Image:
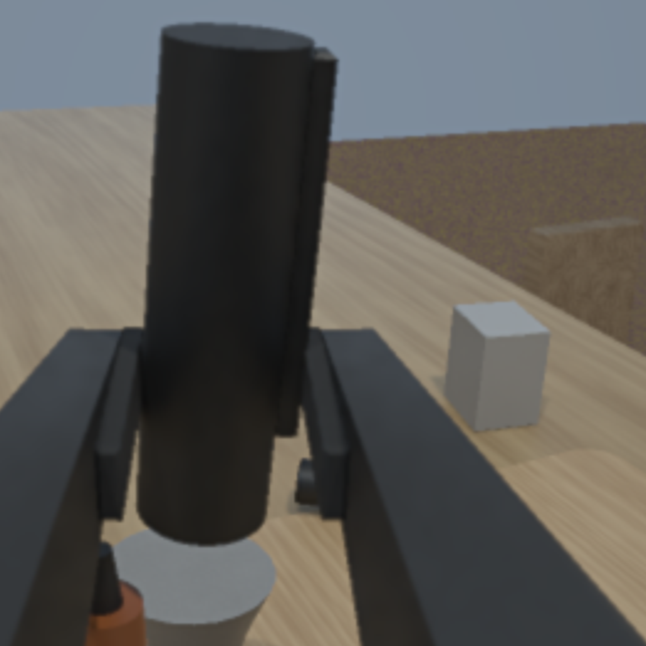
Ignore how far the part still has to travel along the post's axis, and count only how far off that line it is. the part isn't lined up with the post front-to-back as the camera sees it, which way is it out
back, away from the camera
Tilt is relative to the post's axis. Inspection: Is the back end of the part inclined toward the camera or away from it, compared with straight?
The back end is inclined 2° toward the camera.
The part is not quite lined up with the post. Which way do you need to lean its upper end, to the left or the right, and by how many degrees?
To the left, 2°
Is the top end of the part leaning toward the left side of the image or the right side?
Right side
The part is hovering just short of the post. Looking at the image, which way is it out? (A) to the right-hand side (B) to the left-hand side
A
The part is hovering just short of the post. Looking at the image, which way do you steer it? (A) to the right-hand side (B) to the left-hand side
B
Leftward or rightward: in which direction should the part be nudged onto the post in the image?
Leftward
